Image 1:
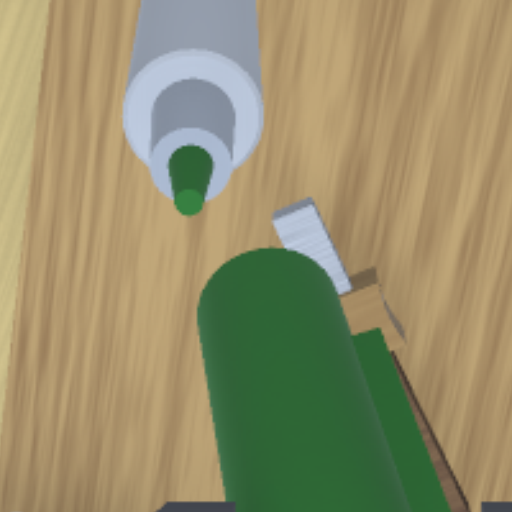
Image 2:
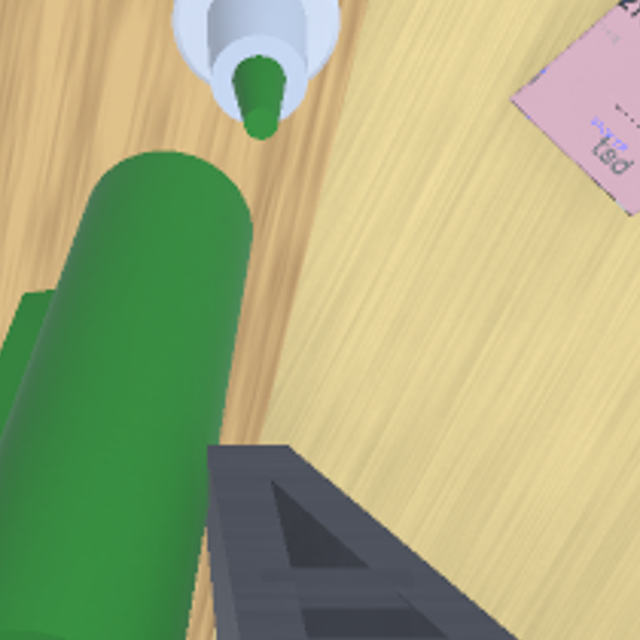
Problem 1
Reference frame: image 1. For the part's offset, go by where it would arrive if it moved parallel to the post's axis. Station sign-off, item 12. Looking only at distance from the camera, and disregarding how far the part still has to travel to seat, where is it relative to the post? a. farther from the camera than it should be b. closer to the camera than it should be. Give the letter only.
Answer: a
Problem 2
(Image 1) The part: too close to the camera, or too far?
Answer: Too far
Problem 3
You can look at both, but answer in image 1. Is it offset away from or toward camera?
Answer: Away
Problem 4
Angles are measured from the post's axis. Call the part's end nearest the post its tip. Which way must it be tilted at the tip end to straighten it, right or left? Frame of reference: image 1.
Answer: right
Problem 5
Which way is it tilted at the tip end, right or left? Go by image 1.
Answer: left
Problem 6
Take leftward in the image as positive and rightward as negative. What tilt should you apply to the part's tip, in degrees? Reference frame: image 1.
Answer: -5°
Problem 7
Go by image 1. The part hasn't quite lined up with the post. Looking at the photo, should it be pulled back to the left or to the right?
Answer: It should be pulled back to the left.
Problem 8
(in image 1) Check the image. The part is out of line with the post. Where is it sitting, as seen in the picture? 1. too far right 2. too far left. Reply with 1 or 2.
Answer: 1
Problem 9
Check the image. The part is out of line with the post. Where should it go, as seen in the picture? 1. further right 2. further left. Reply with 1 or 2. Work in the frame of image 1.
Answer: 2
